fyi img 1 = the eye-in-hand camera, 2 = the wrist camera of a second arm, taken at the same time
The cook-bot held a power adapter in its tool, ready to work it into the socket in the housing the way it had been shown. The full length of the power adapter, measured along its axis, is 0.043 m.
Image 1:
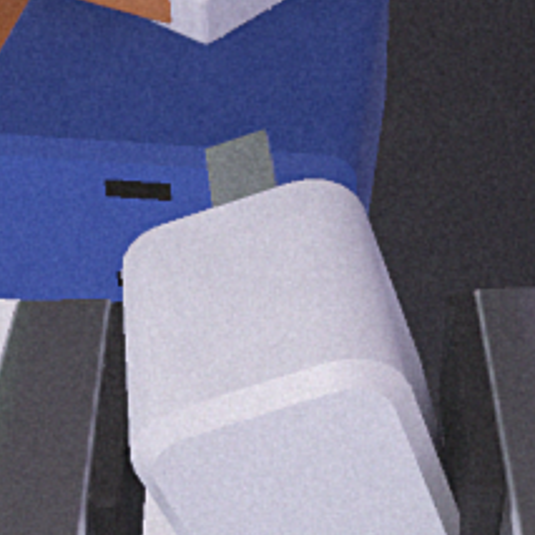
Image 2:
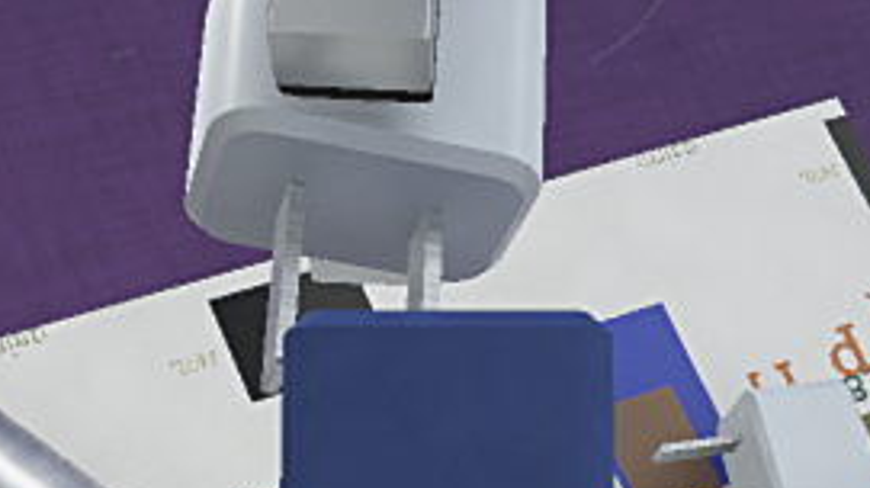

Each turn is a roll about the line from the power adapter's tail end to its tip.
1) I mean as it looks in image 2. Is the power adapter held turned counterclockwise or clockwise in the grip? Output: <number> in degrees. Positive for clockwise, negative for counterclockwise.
+16.5

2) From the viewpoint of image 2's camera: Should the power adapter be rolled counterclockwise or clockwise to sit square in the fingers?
counterclockwise

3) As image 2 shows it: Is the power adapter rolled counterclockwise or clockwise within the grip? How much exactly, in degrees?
16.5° clockwise
